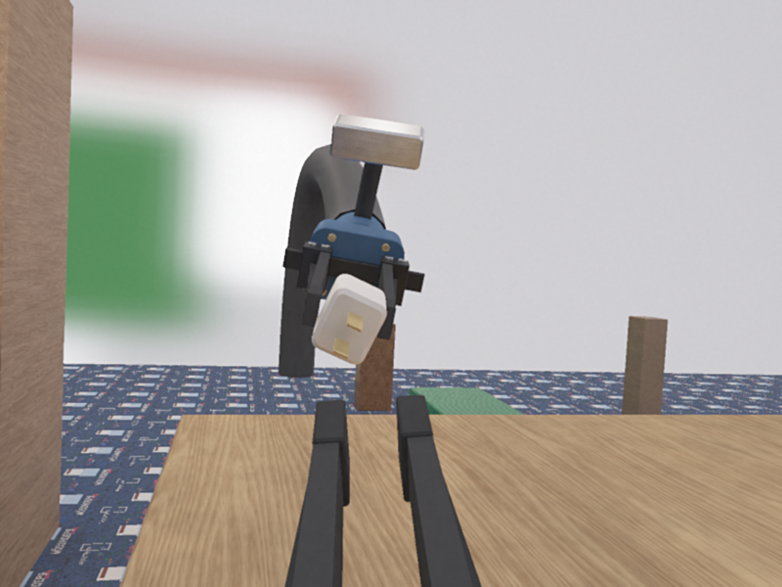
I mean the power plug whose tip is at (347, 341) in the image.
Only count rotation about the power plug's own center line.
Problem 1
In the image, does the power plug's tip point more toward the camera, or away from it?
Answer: Toward
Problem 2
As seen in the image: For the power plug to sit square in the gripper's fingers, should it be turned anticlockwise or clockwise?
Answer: Anticlockwise
